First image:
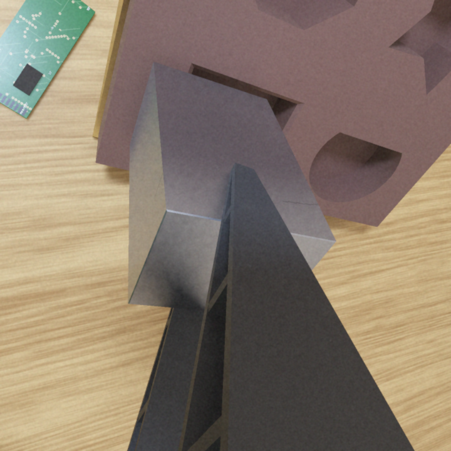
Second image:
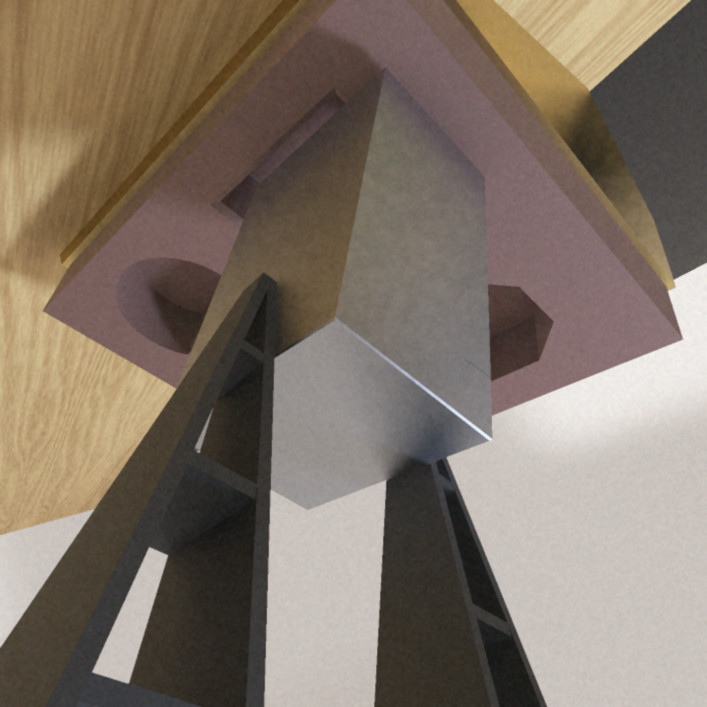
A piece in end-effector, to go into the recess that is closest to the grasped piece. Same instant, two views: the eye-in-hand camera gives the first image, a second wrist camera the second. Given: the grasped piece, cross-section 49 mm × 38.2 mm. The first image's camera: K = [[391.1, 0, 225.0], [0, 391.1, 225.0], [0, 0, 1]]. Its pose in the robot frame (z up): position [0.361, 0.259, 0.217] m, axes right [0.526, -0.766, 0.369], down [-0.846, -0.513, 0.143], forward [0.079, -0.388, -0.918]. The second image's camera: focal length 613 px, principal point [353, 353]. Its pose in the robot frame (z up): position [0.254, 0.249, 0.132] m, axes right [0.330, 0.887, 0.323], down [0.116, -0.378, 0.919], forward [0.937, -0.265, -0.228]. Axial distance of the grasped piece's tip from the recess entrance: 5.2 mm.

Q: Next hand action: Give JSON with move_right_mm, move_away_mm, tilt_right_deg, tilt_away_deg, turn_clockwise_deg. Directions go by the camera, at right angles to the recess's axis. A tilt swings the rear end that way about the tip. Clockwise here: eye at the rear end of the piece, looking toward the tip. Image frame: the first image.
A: {"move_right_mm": 13.5, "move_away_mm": 11.3, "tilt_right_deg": 1, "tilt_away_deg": -1, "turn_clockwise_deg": 1}

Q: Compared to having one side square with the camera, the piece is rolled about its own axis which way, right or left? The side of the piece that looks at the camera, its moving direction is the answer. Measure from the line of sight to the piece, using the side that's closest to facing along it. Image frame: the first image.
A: right

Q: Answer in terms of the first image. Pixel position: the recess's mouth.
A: [231, 128]

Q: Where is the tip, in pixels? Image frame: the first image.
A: [197, 122]

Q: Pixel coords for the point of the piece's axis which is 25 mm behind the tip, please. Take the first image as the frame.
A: [204, 155]

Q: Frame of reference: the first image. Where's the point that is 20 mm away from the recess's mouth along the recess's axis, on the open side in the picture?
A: [239, 152]

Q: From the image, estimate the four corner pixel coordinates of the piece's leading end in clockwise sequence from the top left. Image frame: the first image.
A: [153, 61], [266, 98], [231, 169], [129, 144]

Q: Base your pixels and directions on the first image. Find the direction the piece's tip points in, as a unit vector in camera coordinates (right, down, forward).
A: [-0.16, -0.70, 0.69]

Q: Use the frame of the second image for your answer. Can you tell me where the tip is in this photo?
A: [367, 180]

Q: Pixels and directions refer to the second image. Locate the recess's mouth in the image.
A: [323, 202]

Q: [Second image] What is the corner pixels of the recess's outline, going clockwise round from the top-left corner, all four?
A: [218, 205], [334, 97], [434, 199], [315, 281]

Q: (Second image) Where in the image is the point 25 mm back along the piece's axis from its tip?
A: [356, 238]

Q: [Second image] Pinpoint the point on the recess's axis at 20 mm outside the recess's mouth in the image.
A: [313, 246]

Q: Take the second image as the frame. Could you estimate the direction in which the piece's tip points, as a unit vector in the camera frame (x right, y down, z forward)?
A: [0.12, -0.75, 0.65]

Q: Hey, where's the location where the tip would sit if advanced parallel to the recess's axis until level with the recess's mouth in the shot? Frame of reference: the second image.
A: [369, 169]

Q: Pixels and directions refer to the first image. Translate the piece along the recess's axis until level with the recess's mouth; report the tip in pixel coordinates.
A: [195, 116]
